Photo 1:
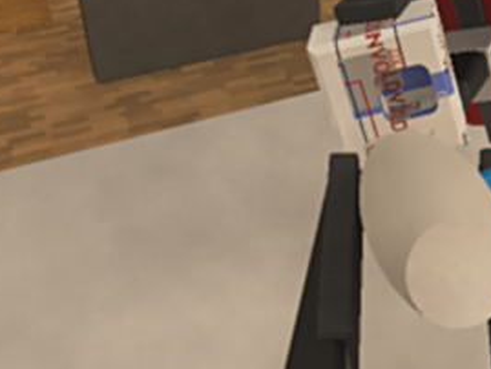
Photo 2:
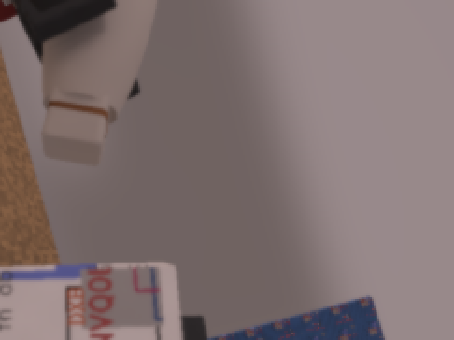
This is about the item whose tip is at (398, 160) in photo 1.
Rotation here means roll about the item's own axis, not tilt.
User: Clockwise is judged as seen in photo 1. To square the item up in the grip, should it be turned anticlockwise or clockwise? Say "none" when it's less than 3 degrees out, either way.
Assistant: clockwise

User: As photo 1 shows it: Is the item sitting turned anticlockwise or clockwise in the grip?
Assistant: anticlockwise

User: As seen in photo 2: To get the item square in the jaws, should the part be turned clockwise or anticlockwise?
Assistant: anticlockwise

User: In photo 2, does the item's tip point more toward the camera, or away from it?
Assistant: toward

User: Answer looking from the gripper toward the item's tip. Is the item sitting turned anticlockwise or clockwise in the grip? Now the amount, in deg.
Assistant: 15 degrees anticlockwise
